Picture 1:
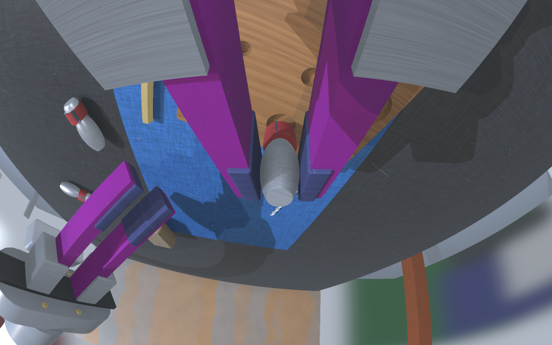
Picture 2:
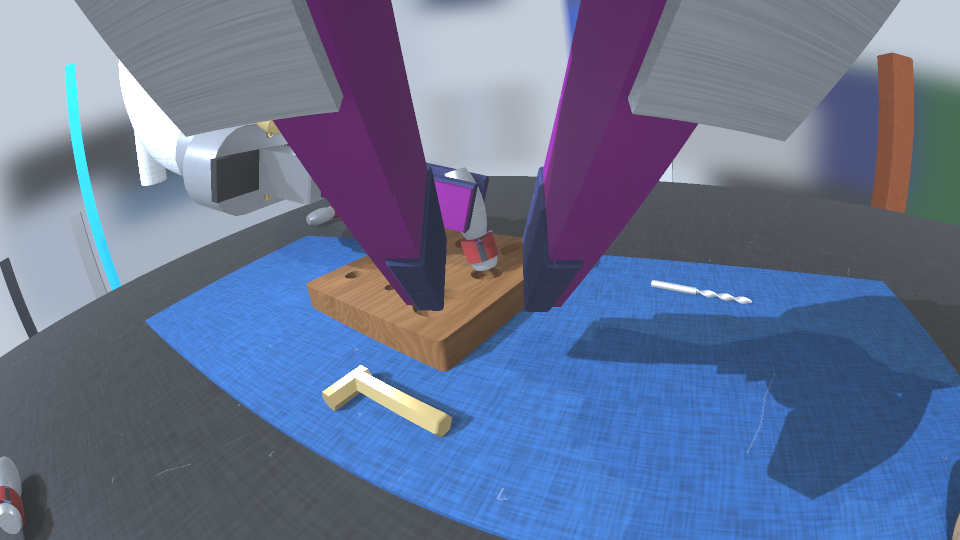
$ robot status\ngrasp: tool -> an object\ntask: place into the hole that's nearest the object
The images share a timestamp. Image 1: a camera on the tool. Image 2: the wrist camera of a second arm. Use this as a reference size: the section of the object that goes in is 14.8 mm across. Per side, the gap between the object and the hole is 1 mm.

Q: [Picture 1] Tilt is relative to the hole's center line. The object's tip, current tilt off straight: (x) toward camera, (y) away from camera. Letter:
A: y
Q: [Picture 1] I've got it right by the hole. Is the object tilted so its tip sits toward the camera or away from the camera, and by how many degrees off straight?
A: Tip away from the camera, 12°
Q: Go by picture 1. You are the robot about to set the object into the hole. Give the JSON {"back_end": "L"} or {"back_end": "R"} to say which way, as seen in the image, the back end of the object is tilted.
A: {"back_end": "R"}
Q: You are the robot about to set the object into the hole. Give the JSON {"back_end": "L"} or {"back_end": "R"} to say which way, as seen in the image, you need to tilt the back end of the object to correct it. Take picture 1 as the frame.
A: {"back_end": "L"}
